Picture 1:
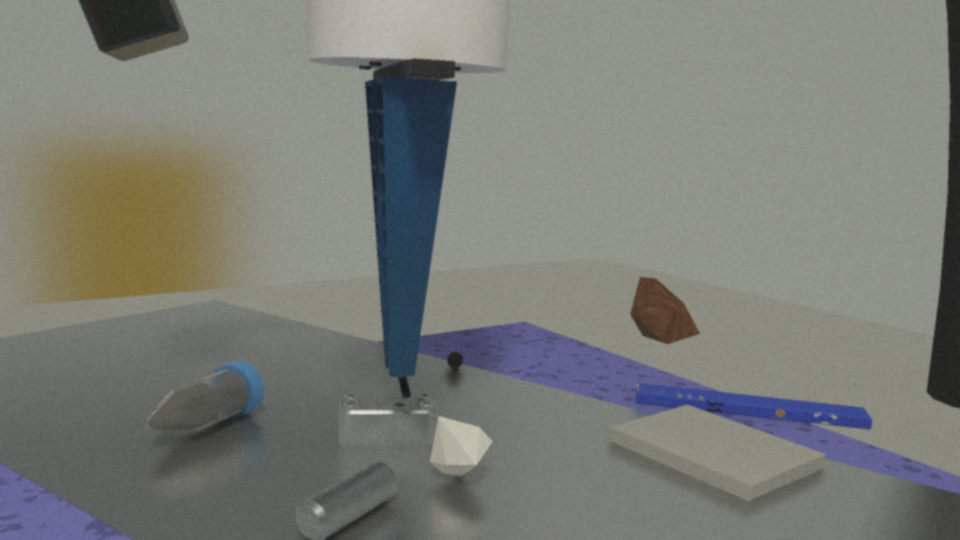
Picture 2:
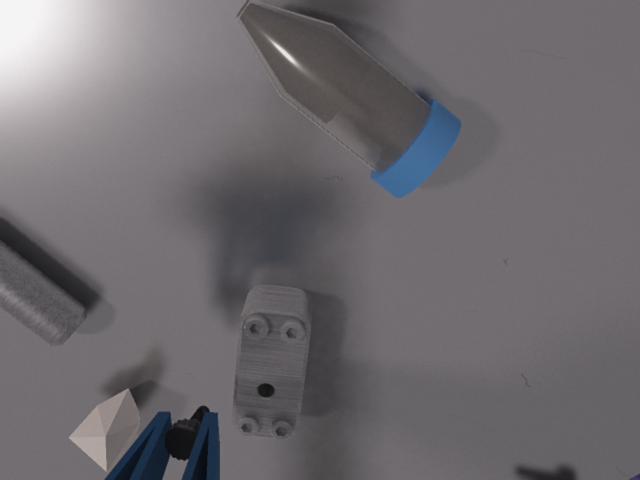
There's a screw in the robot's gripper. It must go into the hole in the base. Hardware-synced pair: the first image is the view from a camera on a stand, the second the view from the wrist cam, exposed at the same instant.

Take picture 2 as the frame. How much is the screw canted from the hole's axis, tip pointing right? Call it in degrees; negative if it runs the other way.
7

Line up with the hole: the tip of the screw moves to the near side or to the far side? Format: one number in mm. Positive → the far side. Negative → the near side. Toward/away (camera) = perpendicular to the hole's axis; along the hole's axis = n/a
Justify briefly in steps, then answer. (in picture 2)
Picture 2: tip at [203, 411], hole at [265, 391]
Picture 1: tip at [406, 396], hole at [399, 404]
Let g be the gap along the axis, d the offset away from picture 2's camera, and s the offset to the right in picture 2
s ≈ -16.2 mm
In picture 2 it looks 8.2 mm out along the axis: 0.58 g + 0.81 d + 0.06 s = 8.2
In picture 1 it looks 3.2 mm out along the axis: 0.94 g - 0.03 d + 0.34 s = 3.2
Solving: g = 9.4 mm, d = 4.6 mm
So: -4.6

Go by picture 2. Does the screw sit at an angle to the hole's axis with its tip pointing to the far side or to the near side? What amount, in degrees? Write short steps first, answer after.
Tip at [203, 411]
20 mm back along its center line: [182, 442]
If it were straight, that would be at [187, 460]
The difference has a component of 14.5 px to the near side
At about 3.17 px/mm, that's 14.5 / 3.17 = 4.6 mm
Its tail end leans asin(4.6 / 20) = 13° that way, so its tip points to the far side
So: far side, 13°
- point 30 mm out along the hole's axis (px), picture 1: [401, 341]
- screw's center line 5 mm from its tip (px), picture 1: [404, 386]
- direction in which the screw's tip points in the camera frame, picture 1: [0.18, 0.94, 0.30]
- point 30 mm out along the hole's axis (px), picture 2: [253, 461]
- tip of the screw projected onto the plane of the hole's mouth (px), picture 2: [209, 392]
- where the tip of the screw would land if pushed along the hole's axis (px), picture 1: [406, 416]

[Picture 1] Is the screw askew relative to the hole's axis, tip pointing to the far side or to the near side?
far side

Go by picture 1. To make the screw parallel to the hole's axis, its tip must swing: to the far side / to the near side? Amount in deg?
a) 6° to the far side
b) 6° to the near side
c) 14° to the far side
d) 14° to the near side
b
